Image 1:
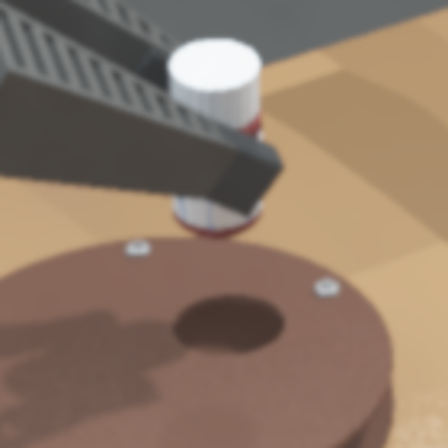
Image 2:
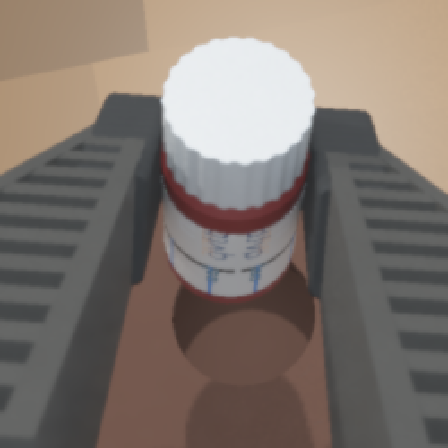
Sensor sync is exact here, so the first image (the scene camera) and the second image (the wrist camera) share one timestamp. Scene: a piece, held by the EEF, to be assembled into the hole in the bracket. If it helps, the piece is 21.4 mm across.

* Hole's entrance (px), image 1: (229, 324)

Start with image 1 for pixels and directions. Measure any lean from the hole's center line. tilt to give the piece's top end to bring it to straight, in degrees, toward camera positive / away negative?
-6°

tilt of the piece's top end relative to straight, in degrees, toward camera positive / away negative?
+6°
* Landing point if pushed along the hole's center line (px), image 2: (242, 318)
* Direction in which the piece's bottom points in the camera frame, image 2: [-0.03, 0.66, 0.75]
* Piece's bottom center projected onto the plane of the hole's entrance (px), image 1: (223, 325)
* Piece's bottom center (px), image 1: (217, 217)
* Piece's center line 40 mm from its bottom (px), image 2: (237, 113)

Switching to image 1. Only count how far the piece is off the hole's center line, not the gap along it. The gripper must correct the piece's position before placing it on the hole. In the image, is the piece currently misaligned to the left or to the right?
To the left

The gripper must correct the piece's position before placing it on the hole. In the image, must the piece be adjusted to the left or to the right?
To the right
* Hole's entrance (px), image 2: (243, 312)
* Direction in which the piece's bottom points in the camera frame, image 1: [-0.01, 0.85, 0.53]
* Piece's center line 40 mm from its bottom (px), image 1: (215, 78)

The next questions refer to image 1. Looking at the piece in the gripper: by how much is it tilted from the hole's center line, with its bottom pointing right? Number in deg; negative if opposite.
-2
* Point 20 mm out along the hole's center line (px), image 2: (235, 266)
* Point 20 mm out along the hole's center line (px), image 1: (225, 254)
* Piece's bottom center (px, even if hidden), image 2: (228, 246)
